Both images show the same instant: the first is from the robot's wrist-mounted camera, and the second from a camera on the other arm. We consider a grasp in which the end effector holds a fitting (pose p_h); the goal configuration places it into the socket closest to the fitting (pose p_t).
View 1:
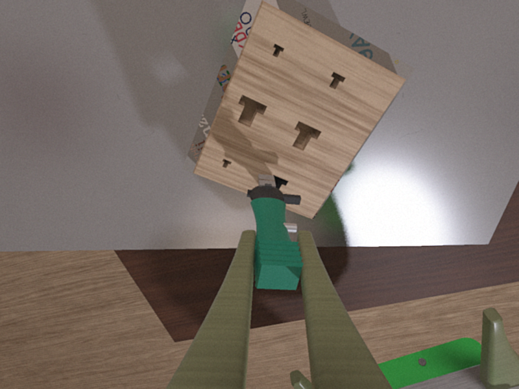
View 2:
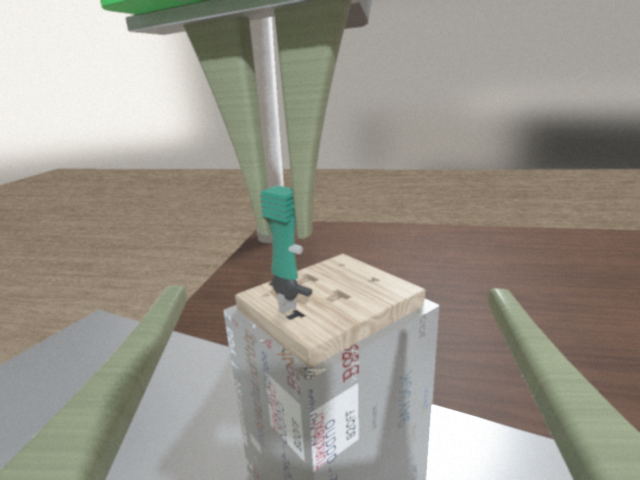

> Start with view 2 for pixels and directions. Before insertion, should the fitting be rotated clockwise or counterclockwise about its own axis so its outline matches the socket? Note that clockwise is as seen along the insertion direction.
Clockwise
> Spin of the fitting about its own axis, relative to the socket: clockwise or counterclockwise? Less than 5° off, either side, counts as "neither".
Counterclockwise
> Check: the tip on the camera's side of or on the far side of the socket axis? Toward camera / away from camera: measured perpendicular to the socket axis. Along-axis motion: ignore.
Far side
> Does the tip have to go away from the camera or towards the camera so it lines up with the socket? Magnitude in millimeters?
5.4 mm towards
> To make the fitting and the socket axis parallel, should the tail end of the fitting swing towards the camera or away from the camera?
Away
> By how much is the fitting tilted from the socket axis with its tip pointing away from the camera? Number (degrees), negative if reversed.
3
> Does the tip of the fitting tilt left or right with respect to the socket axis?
Left
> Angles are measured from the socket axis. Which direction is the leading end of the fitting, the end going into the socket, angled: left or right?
left
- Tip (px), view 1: (264, 181)
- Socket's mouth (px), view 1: (277, 184)
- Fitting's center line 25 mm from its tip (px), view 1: (269, 211)
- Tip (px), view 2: (286, 309)
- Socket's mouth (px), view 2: (294, 315)
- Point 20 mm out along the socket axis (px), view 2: (291, 278)
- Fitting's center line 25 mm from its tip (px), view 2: (284, 264)
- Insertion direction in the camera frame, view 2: [0.04, 0.93, 0.37]
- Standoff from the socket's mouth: 0.8 mm
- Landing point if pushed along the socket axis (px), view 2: (286, 310)
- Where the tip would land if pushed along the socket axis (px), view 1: (264, 180)
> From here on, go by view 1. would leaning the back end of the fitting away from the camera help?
no
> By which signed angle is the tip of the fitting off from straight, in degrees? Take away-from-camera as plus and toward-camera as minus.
-2°
